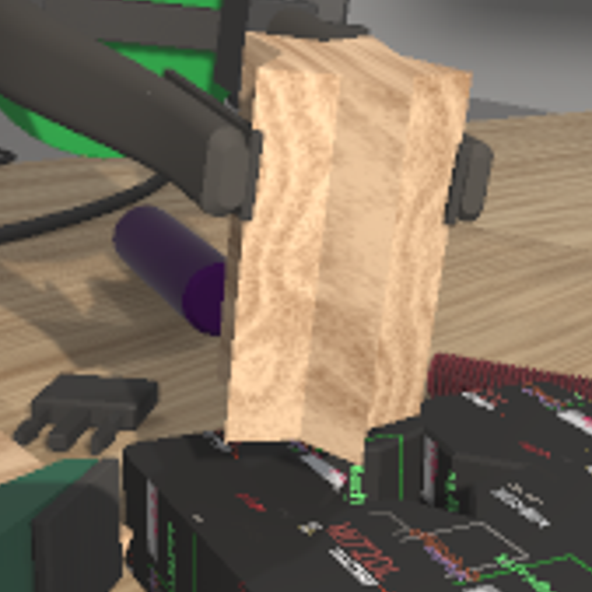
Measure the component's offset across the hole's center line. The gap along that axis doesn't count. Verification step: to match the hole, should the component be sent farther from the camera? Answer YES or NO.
YES
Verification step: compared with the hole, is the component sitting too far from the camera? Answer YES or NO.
NO
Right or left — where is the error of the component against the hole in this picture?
Left
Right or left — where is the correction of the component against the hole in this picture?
Right
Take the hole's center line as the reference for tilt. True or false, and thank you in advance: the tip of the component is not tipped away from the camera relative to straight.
False
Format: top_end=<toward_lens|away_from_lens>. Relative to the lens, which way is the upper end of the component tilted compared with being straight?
top_end=toward_lens
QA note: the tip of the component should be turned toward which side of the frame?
Right
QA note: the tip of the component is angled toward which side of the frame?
Left
